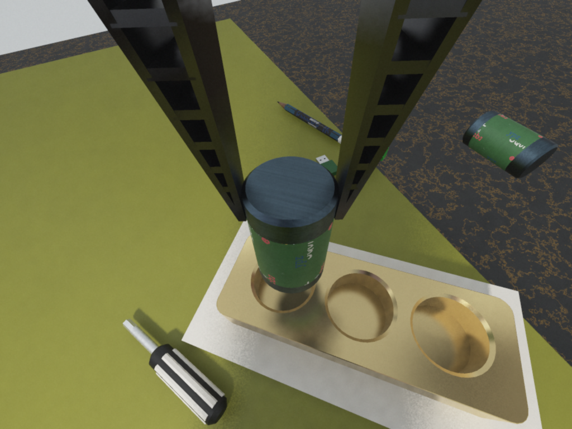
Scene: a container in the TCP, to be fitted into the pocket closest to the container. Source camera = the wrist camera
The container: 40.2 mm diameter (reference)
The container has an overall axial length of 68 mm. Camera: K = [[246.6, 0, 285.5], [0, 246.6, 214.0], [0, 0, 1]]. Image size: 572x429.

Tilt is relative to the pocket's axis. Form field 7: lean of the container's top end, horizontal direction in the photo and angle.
Right, 3°
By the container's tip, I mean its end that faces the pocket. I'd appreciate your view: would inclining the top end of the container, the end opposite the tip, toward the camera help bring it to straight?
Yes
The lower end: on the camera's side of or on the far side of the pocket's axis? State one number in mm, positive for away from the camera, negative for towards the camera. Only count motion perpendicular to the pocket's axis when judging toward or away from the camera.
-1.5
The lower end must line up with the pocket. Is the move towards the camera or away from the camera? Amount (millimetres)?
away, 1.5 mm
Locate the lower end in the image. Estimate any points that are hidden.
(291, 263)
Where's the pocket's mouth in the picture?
(283, 278)
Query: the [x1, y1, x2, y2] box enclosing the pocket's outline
[253, 251, 313, 309]
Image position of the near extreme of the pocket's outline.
(288, 309)
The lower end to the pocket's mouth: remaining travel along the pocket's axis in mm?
27.8 mm
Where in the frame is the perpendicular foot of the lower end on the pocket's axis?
(279, 262)
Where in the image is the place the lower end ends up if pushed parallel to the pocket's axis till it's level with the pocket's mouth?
(293, 279)
